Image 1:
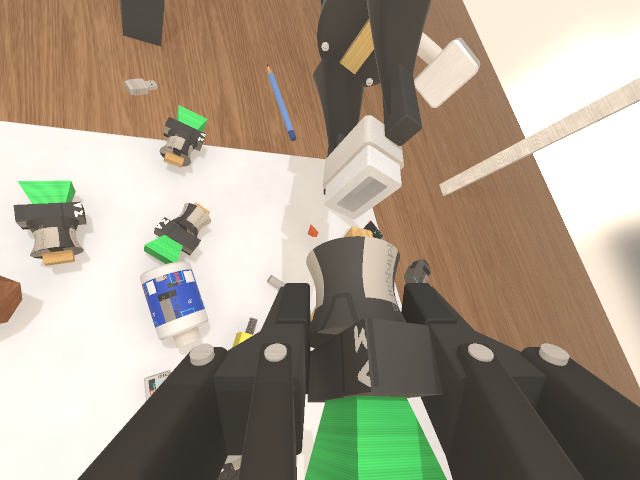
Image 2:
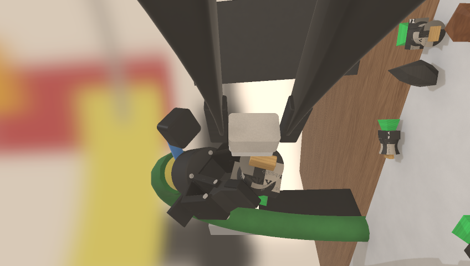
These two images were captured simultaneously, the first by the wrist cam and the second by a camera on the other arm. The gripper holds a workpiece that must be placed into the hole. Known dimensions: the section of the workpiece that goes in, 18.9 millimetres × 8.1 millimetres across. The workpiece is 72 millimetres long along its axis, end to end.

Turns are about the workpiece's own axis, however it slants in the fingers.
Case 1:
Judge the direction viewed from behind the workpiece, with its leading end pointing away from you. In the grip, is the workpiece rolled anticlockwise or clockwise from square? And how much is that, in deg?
20.2° clockwise

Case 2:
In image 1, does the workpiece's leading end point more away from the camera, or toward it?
Away

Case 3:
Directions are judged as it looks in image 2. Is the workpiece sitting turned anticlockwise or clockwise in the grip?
Anticlockwise
